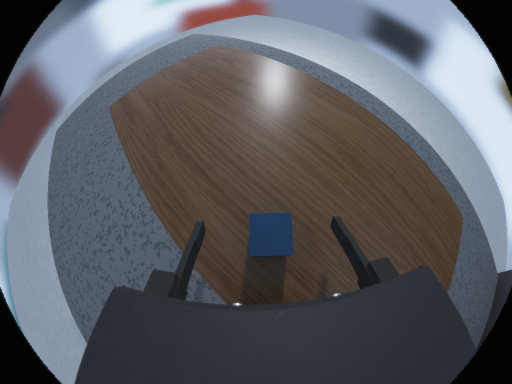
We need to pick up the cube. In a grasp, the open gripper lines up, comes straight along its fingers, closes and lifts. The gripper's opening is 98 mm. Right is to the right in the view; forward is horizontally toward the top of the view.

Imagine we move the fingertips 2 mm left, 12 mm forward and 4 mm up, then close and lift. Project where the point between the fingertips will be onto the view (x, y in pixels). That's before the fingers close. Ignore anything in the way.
(266, 208)

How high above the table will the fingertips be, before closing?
27 mm

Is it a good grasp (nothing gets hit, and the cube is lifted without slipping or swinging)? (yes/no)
yes

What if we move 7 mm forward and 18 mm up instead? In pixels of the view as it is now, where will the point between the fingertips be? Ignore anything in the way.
(271, 208)

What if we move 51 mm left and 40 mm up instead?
(180, 207)

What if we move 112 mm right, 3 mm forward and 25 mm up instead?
(405, 206)

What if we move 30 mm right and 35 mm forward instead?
(305, 182)
